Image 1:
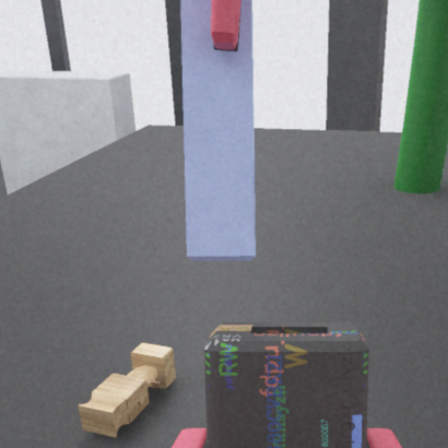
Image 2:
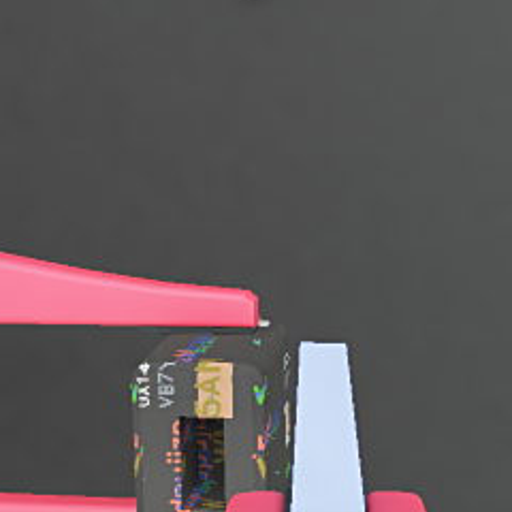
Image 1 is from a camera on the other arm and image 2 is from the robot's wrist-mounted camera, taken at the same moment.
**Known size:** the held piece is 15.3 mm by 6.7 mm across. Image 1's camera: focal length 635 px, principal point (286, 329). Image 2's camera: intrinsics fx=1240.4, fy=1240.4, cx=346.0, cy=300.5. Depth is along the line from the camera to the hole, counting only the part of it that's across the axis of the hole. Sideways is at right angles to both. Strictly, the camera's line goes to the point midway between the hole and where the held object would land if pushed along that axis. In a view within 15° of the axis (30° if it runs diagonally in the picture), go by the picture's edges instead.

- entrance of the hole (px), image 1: (289, 330)
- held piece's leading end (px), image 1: (222, 260)
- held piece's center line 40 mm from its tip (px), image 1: (218, 83)
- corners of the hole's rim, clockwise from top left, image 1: (251, 326), (327, 326), (329, 333), (249, 333)
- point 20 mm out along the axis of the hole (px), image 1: (289, 231)
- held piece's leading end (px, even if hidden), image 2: (322, 391)
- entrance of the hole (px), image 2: (202, 463)
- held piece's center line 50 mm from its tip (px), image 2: (325, 504)
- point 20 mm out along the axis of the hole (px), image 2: (177, 506)
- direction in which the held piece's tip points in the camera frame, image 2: [-0.02, -0.18, 0.98]
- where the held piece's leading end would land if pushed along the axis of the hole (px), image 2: (329, 371)
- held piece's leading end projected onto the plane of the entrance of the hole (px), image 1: (223, 311)
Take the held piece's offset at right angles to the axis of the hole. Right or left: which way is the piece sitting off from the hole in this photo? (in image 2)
right
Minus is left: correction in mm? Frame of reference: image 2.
-12 mm
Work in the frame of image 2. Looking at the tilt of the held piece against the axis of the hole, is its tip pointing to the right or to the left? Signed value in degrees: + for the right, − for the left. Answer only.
-5
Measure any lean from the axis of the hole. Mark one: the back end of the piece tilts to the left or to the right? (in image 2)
right
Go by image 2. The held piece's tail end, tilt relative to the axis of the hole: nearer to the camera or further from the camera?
nearer
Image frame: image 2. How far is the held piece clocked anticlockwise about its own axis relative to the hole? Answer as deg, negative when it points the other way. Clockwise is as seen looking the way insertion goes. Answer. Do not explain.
-1
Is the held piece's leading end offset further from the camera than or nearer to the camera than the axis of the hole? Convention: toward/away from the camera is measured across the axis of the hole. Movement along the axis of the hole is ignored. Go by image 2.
nearer
